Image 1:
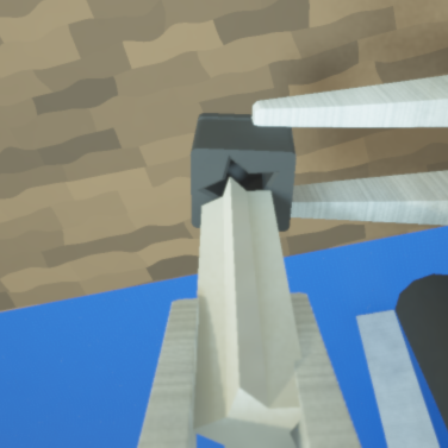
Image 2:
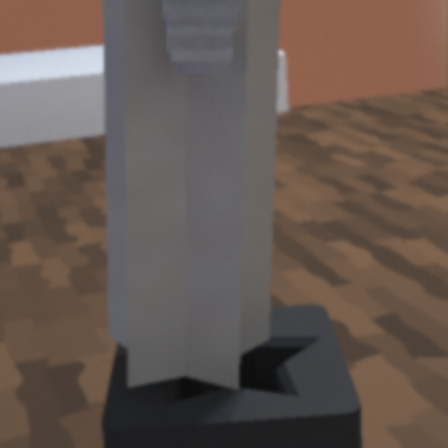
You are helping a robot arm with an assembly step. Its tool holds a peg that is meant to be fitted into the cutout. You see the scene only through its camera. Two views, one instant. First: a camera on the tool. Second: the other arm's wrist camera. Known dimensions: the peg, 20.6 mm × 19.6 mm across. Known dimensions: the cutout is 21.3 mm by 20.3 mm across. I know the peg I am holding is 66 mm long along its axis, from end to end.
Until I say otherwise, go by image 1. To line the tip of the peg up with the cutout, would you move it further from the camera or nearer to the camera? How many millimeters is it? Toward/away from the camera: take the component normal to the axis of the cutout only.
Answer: 4.9 mm nearer
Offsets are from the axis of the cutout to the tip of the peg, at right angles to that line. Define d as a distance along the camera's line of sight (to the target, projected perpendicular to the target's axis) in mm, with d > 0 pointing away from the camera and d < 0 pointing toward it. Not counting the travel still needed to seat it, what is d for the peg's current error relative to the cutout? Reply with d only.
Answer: 4.9
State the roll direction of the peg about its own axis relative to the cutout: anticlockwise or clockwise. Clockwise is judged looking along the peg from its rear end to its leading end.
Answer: clockwise
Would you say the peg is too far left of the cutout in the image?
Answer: Yes
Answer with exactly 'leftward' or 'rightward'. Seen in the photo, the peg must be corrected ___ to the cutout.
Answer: rightward
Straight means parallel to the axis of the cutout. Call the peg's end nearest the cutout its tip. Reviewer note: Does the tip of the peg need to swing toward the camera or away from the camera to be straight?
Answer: The tip needs to swing 4° toward the camera.
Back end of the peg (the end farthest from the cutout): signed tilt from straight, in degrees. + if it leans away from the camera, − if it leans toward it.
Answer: -4°
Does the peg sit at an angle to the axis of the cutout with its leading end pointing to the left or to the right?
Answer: left
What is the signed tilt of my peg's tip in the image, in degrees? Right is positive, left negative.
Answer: -3°
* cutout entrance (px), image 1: x=241, y=191
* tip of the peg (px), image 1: x=238, y=207
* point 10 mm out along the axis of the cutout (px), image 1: x=241, y=213
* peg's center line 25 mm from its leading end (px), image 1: x=242, y=264
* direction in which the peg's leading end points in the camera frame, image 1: [-0.03, -0.37, 0.93]
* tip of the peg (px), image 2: x=187, y=350
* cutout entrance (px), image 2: x=227, y=358
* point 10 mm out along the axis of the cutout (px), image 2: x=222, y=282
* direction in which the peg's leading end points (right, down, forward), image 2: [-0.02, 0.97, 0.26]
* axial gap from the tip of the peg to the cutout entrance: 1.1 mm
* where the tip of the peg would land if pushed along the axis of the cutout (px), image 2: x=188, y=358
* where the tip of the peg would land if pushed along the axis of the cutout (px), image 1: x=238, y=205
